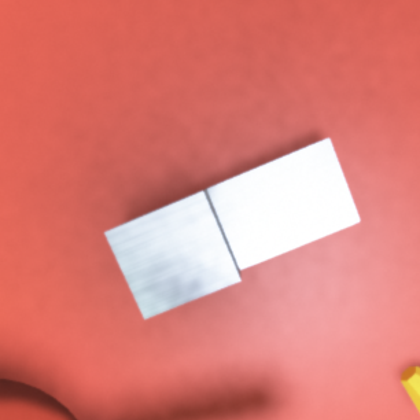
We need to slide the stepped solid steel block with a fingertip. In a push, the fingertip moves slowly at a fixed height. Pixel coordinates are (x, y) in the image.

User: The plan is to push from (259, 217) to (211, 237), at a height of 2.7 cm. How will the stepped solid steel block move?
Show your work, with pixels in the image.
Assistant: In the image, it goes mostly left.
The center of mass is at (215, 233).
The push's line passes through the center of mass.
Pushing left, through the center of mass, slides it with almost no turn.
Answer: It slides along with almost no turn.
